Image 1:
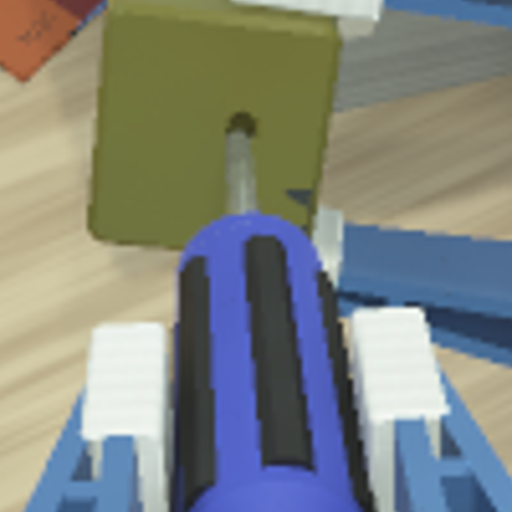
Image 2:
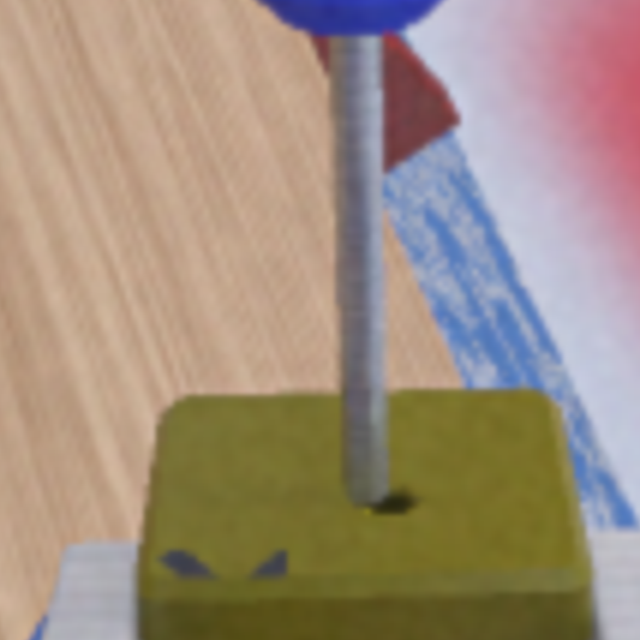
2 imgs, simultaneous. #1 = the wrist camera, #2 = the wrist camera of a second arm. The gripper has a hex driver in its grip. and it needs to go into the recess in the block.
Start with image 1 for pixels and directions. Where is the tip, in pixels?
[237, 141]
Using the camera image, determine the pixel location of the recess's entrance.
[242, 127]
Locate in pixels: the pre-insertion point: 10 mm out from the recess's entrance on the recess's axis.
[244, 157]
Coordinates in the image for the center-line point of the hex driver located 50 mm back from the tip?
[254, 325]
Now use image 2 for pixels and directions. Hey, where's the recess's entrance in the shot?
[390, 500]
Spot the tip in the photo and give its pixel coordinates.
[365, 495]
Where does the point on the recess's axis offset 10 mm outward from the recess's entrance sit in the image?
[388, 381]
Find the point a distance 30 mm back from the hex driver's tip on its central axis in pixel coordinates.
[356, 113]
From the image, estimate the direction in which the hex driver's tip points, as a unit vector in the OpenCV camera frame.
[0.02, 0.84, 0.55]
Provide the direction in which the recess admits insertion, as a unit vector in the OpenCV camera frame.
[0.02, 0.84, 0.54]
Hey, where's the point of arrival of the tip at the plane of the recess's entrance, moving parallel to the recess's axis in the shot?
[365, 497]
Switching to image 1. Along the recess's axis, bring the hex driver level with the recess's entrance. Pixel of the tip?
[237, 140]
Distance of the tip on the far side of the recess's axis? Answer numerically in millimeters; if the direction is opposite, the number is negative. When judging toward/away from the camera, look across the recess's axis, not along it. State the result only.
1.7
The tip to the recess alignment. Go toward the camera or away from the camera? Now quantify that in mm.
Toward, 1.7 mm
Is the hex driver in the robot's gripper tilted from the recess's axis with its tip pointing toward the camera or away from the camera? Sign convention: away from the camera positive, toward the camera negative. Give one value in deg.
0
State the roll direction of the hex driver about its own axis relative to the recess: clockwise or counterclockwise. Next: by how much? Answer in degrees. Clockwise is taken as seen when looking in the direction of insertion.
Can't tell exactly from this view: probably between 41° clockwise and 3° counterclockwise. A closer look or another angle would help.
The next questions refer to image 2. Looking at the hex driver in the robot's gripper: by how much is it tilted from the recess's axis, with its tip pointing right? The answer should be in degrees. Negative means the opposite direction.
0
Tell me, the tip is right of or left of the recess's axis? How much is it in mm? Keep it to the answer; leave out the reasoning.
Left, 1.9 mm
